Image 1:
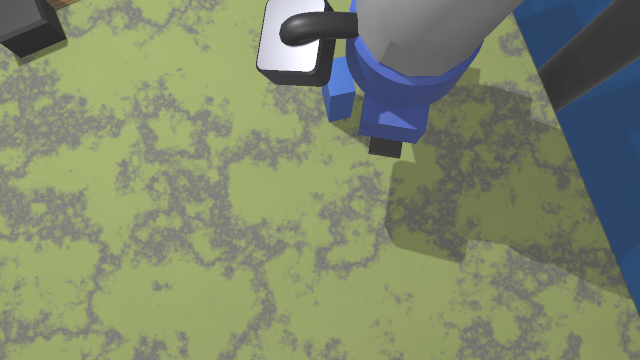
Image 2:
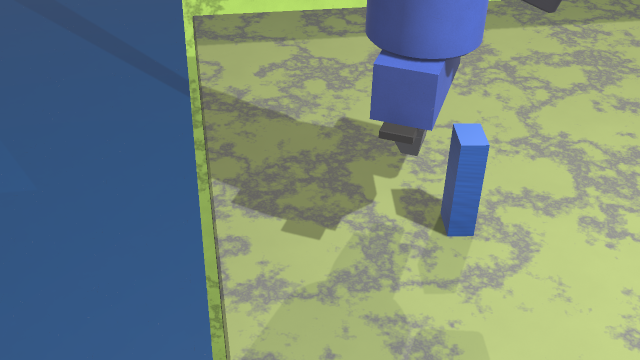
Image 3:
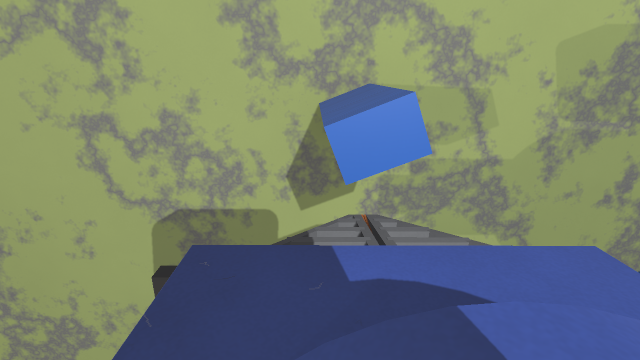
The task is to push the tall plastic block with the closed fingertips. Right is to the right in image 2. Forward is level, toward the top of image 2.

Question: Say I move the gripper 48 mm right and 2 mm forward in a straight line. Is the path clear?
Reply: No.
